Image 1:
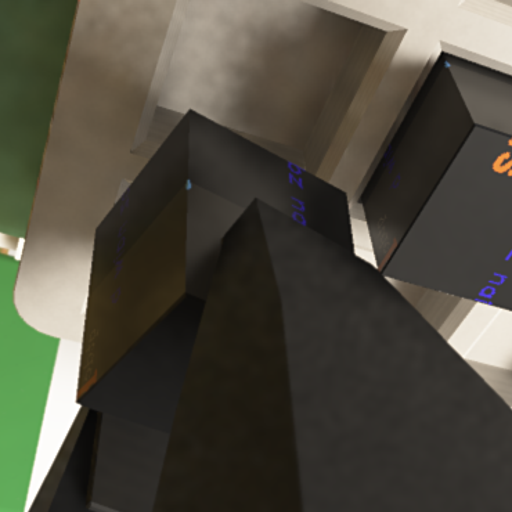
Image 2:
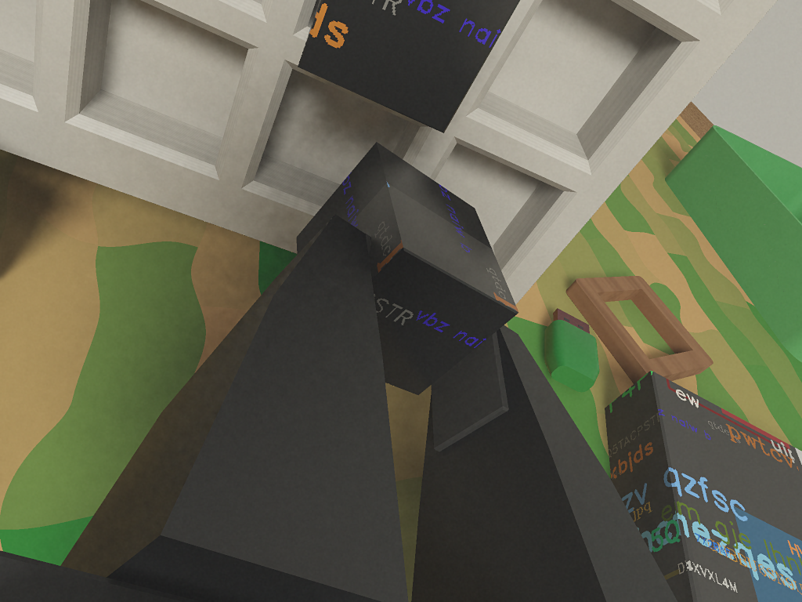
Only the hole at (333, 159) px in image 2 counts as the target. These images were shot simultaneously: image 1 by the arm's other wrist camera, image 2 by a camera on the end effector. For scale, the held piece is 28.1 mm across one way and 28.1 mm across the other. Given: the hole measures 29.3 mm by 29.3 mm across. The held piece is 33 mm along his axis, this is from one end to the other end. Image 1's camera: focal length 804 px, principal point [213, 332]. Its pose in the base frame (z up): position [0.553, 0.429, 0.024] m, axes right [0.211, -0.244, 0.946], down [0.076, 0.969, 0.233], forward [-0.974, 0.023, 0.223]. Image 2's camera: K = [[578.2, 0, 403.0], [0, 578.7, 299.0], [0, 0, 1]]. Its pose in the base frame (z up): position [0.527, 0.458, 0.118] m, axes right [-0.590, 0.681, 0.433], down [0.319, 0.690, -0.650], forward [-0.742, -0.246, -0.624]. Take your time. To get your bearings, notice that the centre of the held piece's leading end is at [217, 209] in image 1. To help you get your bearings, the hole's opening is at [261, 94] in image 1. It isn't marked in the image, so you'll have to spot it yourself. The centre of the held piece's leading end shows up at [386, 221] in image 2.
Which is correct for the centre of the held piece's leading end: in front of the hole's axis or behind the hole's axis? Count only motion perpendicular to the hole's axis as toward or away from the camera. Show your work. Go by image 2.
Image 2: leading end at [386, 221], hole at [333, 159]
Image 1: leading end at [217, 209], hole at [261, 94]
Let g be the gap along the axis, d the offset away from image 2's camera, and s the offset to the right in image 2
s ≈ 13.0 mm
In image 2 it looks 10.9 mm out along the axis: 0.51 g + 0.85 d - 0.08 s = 10.9
In image 1 it looks -8.2 mm across the axis (right is positive): -0.99 d - 0.14 s = -8.2
Solving: g = 12.7 mm, d = 6.4 mm
Final answer: behind
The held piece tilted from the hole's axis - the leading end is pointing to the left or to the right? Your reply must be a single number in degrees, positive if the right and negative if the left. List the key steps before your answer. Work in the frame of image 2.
Leading end at [386, 221]
30 mm back along its center line: [409, 320]
If it were straight, that would be at [382, 320]
The difference has a component of 26.6 px to the right
At about 5.46 px/mm, that's 26.6 / 5.46 = 4.9 mm
Its tail end leans asin(4.9 / 30) = 9° that way, so its leading end points to the left
Final answer: -9
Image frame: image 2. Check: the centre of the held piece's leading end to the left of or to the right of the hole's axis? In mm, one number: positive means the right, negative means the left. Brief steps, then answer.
Leading end at [386, 221], hole at [333, 159]
Gap along the axis ≈ 12.5 mm
Pushed straight in, it lands at [387, 190]
Its miss has a component of 56.9 px to the right
Scale that way ≈ 4.37 px/mm
Offset = 56.9 / 4.37 = 13.0 mm
Final answer: 13.0
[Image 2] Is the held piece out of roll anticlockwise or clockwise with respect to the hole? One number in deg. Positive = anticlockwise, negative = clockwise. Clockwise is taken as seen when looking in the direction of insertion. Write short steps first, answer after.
Across its leading end, its midline runs from [348, 262] to [428, 176]
Matched to the hole, that would run from [361, 267] to [414, 169]
So it's rolled about 15° clockwise
Final answer: -15
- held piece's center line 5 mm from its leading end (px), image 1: [218, 233]
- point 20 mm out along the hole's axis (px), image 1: [267, 164]
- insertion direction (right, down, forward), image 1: [0.00, -0.69, 0.72]
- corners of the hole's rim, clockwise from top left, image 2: [291, 72], [420, 130], [367, 229], [251, 185]
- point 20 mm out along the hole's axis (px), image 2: [324, 210]
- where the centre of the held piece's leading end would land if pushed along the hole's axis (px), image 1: [217, 166]
